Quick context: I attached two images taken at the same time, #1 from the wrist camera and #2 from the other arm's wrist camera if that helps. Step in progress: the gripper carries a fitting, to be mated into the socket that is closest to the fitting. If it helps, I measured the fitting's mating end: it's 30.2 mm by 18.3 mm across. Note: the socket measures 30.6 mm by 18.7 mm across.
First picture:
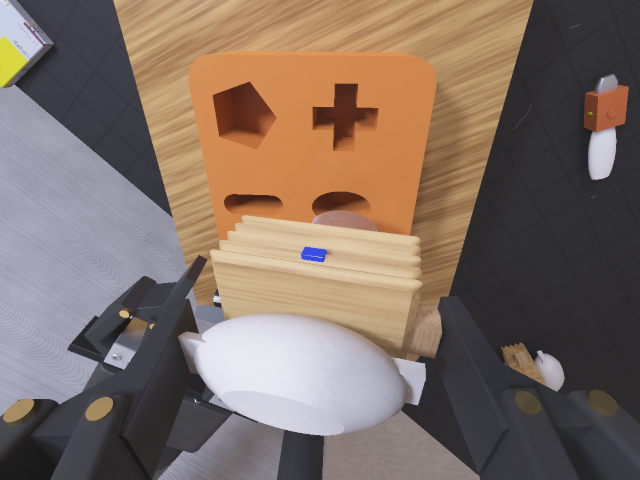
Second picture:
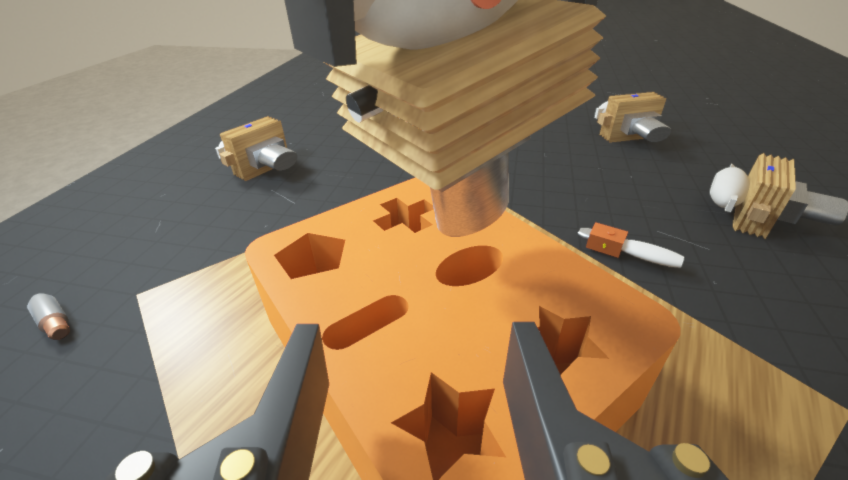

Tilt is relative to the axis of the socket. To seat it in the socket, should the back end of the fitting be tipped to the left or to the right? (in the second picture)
right
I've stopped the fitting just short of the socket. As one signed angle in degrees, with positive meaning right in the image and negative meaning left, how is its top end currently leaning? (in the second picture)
-7°
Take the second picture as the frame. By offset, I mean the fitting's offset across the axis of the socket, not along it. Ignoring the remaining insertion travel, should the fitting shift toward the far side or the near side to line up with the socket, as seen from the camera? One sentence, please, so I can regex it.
It should shift toward the near side.
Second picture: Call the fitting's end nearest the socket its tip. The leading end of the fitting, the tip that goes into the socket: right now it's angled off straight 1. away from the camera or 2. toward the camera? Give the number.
1
